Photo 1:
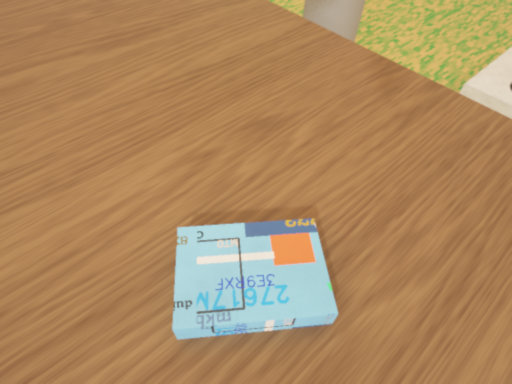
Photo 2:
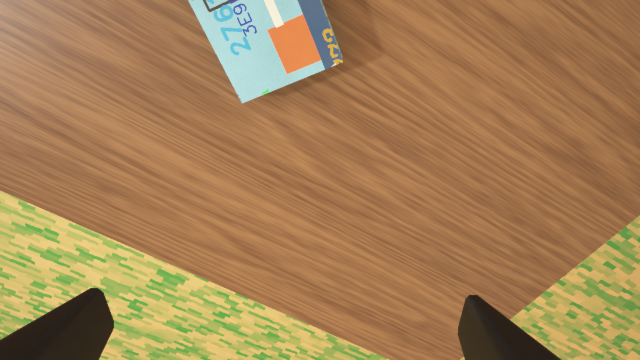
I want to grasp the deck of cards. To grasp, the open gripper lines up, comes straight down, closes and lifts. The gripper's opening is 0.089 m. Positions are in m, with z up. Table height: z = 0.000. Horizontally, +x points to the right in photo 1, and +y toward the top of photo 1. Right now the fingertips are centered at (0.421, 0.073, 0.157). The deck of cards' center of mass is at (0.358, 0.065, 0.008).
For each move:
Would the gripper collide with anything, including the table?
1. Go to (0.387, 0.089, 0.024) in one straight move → No
